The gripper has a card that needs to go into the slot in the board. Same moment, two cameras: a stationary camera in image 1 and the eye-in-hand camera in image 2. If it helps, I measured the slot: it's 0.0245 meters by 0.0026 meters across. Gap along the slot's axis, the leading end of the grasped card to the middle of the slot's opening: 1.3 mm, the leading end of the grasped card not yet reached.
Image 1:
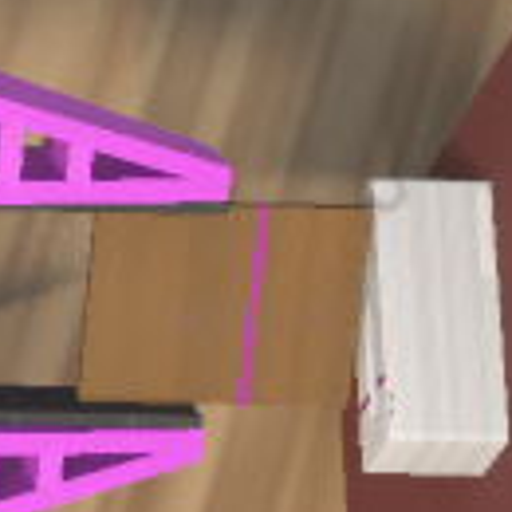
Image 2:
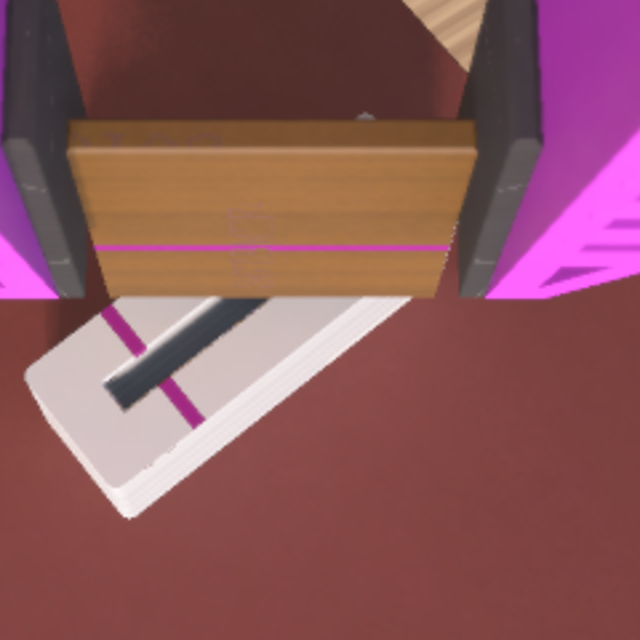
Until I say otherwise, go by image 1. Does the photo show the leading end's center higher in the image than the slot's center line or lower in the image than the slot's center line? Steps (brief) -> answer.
Leading end at [358, 306], slot at [367, 325]
Gap along the axis ≈ 1.3 mm
Pushed straight in, it lands at [369, 307]
Its miss has a component of 18.3 px up in the image
Scale that way ≈ 8.54 px/mm
Offset = 18.3 / 8.54 = 2.1 mm
Answer: higher
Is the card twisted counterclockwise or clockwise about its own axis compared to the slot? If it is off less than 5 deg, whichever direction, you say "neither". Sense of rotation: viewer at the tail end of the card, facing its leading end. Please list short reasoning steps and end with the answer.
Across its leading end, its midline runs from [346, 405] to [370, 207]
Matched to the slot, that would run from [363, 401] to [352, 214]
So it's rolled about 39° clockwise
Answer: clockwise
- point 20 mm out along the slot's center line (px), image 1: [197, 321]
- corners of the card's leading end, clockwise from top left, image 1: [368, 204], [372, 209], [348, 407], [344, 402]
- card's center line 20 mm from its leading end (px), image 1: [188, 303]
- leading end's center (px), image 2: [272, 284]
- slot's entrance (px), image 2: [244, 295]
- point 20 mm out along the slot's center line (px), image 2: [239, 213]
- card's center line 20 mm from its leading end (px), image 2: [272, 199]
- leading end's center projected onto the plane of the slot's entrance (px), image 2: [272, 289]
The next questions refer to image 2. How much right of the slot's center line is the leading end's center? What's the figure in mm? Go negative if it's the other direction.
2.1
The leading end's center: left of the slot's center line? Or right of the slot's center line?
right
